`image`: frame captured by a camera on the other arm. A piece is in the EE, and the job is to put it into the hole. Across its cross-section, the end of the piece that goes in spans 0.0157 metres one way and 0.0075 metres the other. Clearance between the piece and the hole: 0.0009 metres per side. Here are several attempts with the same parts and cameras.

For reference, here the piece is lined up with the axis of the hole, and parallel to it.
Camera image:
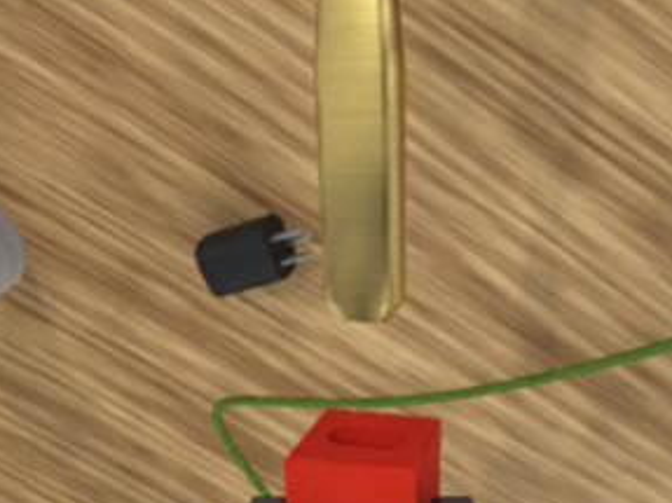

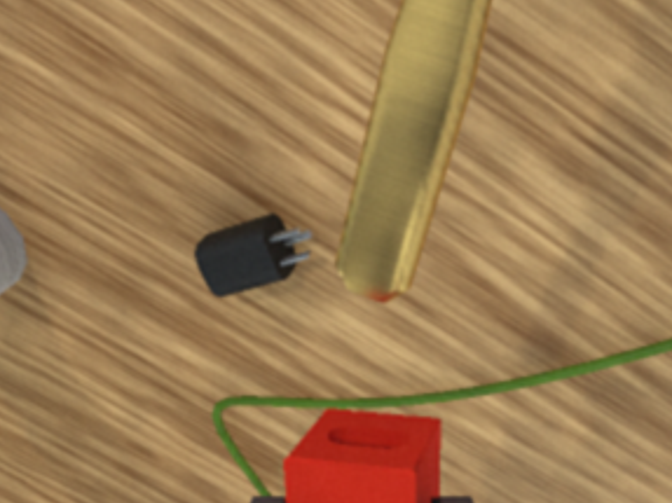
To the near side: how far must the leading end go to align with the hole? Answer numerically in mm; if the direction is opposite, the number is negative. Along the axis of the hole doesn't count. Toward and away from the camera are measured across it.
+7

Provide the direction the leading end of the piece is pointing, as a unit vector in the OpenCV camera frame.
[-0.24, 0.77, 0.59]

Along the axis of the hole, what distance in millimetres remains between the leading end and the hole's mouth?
28 mm

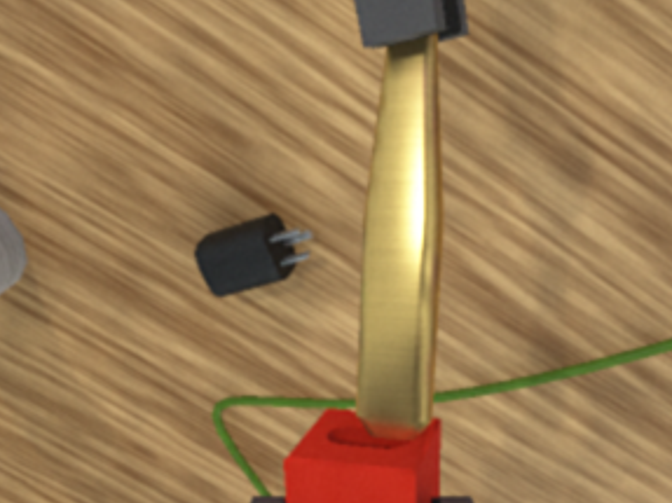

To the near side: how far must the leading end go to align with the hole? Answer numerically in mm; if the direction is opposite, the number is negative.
-1

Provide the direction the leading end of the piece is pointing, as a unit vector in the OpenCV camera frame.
[-0.04, 0.97, 0.22]

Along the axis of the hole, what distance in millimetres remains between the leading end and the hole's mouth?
1 mm

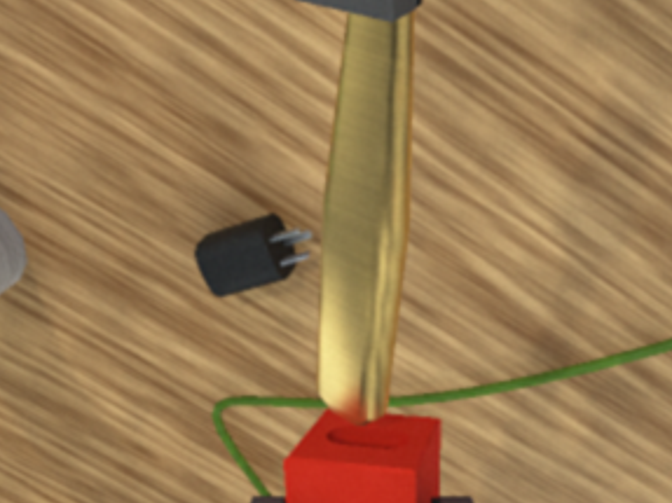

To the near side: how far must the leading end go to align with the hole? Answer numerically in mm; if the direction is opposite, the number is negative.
-3

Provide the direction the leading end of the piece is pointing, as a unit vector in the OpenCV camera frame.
[-0.07, 0.71, 0.70]

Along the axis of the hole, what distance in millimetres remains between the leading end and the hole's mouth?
7 mm

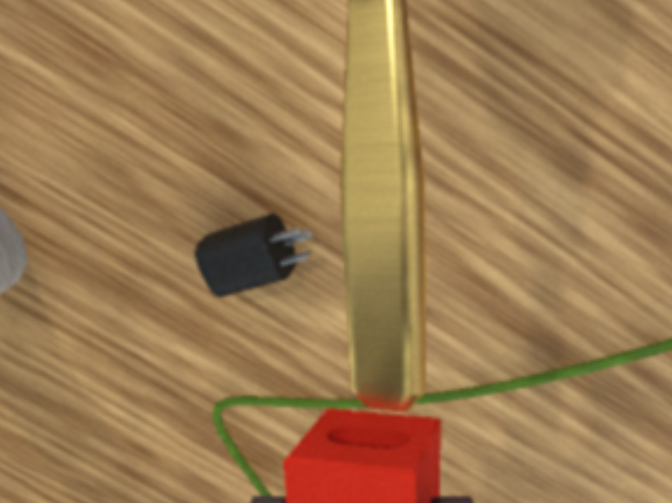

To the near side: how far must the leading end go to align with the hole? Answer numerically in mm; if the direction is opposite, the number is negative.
-1

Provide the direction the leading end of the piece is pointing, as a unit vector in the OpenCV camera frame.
[0.04, 0.92, 0.39]

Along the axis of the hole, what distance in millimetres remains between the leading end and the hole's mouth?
7 mm

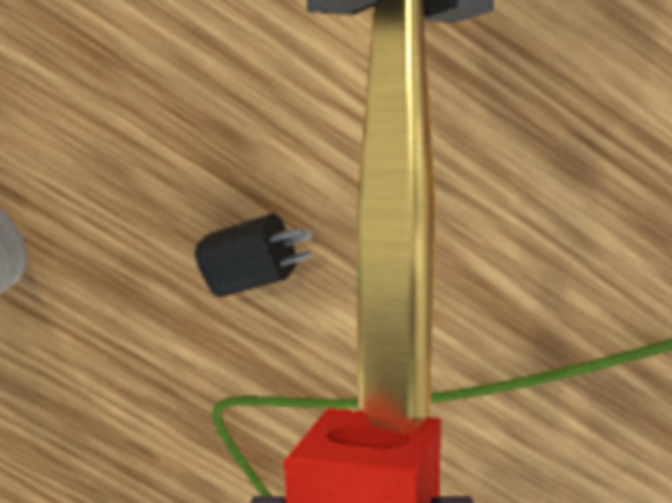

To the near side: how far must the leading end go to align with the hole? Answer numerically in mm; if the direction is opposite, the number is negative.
-1

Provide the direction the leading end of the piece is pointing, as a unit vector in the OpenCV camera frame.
[0.00, 0.93, 0.36]

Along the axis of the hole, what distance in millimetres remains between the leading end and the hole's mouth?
3 mm

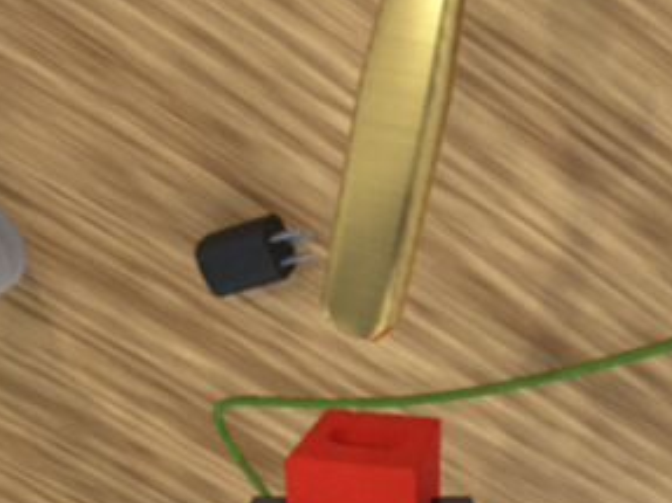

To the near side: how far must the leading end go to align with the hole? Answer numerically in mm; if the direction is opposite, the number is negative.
-4

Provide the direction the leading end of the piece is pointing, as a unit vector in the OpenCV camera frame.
[-0.20, 0.87, 0.45]

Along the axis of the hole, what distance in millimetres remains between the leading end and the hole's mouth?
23 mm

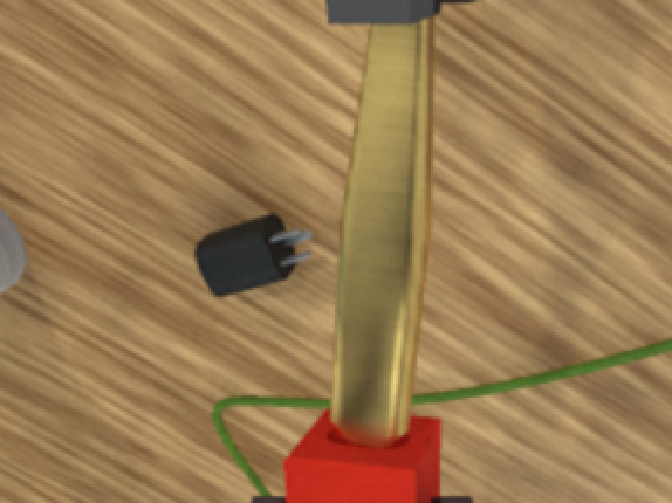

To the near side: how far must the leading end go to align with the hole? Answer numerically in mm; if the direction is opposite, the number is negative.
-5

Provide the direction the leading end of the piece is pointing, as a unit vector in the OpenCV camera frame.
[-0.07, 0.84, 0.54]

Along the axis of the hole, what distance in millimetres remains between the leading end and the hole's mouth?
2 mm
